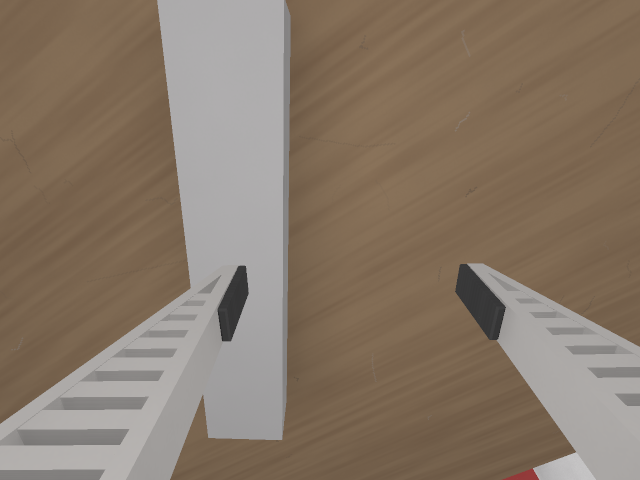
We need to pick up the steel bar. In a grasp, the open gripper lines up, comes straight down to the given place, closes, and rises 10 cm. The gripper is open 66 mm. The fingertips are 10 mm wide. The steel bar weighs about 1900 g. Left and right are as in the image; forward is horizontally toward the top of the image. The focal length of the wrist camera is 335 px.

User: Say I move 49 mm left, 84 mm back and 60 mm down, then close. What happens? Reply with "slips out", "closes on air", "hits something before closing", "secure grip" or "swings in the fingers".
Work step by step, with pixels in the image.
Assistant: Open fingertips: (196, 356) and (310, 355)
Their height above the table: 7 mm
Way in: clear.
The fingers overlap it by 21 mm from their tips.
Width at the pads: 41 mm
Once gripped, the pads press on it head-on.
Weight: about 1900 g
Center of mass: (242, 261), 64 mm horizontally from the middle of where it's gripped
That's more twist than the pads can resist.
Answer: swings in the fingers
